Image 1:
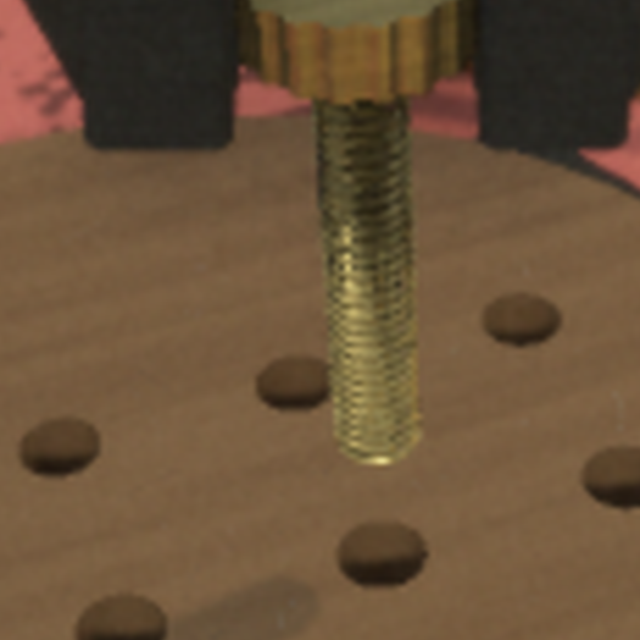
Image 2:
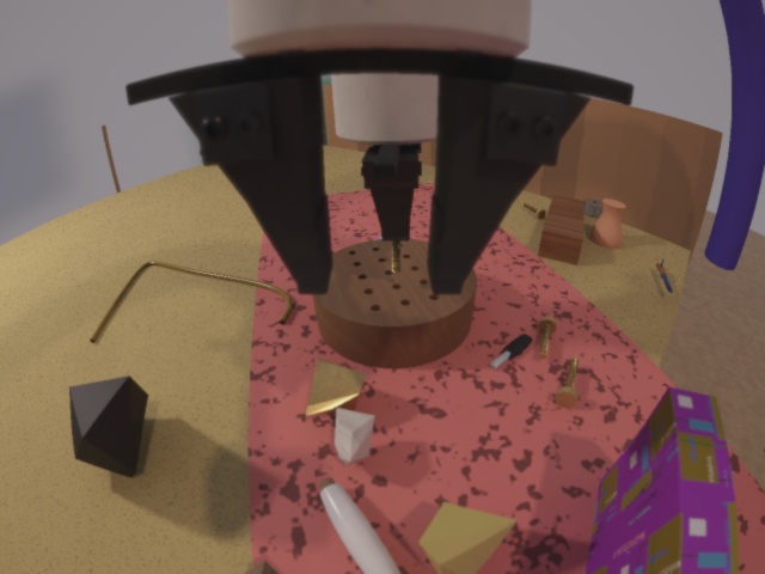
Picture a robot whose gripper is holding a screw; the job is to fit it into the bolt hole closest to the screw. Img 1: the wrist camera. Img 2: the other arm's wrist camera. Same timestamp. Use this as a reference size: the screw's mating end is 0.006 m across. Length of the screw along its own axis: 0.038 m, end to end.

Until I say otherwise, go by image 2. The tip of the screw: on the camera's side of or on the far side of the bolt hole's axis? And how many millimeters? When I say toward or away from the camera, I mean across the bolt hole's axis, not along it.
Camera's side, 0.2 mm
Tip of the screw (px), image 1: (377, 437)
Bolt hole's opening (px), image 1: (381, 554)
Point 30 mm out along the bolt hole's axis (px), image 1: (363, 247)
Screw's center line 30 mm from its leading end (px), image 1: (359, 81)
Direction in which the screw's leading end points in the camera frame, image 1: [0.04, 0.82, 0.57]
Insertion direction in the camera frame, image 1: [0.05, 0.82, 0.57]
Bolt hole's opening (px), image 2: (396, 286)
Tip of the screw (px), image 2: (396, 271)
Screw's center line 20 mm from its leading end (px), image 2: (396, 244)
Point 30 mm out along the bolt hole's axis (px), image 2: (396, 247)
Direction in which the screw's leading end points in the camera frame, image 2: [0.04, 0.84, 0.54]
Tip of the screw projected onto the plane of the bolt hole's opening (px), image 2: (396, 286)
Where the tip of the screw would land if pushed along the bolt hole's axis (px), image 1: (384, 553)
